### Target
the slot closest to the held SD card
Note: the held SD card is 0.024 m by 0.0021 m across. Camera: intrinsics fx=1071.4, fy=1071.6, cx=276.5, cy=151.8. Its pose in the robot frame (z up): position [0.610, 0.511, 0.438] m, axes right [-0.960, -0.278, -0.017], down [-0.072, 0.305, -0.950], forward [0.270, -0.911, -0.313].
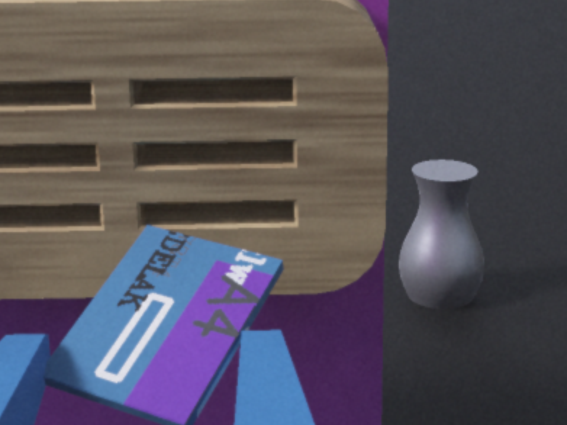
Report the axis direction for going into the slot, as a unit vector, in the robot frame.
[0.28, -0.96, 0.00]

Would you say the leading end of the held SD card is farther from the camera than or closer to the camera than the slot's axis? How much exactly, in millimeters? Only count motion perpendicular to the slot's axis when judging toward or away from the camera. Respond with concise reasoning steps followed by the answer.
Leading end at (214, 245), slot at (217, 214)
Gap along the axis ≈ 10.1 mm
Pushed straight in, it lands at (217, 221)
Its miss has a component of 7.1 px farther from the camera
Scale that way ≈ 5.58 px/mm
Offset = 7.1 / 5.58 = 1.3 mm
Answer: 1.3 mm farther

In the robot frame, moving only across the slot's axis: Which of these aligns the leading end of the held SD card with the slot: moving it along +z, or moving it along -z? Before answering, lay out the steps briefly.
Move right ≈ -0.2 mm, along [-0.95, -0.28, -0.15]
Move farther from the camera ≈ -1.3 mm, along [0.15, 0.04, -0.99]
z: -0.2 × -0.15 + -1.3 × -0.99 = 1.3 mm
Answer: +z

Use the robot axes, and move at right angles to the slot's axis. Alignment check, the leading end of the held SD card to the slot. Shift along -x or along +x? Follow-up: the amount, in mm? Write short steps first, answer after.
Move right ≈ -0.2 mm, along [-0.95, -0.28, -0.15]
Move farther from the camera ≈ -1.3 mm, along [0.15, 0.04, -0.99]
x: -0.2 × -0.95 + -1.3 × 0.15 = 0.0 mm
Answer: 0.0 mm

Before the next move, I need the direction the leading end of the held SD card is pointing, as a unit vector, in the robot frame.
[-0.17, -0.91, 0.38]

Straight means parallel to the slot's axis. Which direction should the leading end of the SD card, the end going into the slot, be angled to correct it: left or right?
left

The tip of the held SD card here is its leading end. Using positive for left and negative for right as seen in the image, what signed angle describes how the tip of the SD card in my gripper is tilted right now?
-21°

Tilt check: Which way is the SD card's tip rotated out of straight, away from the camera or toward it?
The tip is rotated 28° toward the camera.

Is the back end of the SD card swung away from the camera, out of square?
Yes

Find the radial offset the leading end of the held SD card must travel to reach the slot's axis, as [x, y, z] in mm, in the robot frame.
[0.0, 0.0, 1.3]

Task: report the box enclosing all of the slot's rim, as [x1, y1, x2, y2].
[139, 202, 294, 226]

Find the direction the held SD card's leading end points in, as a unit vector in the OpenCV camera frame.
[0.41, -0.62, 0.67]

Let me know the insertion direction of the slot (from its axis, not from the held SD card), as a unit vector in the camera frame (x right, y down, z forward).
[0.00, -0.31, 0.95]

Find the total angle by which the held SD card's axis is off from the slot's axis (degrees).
34
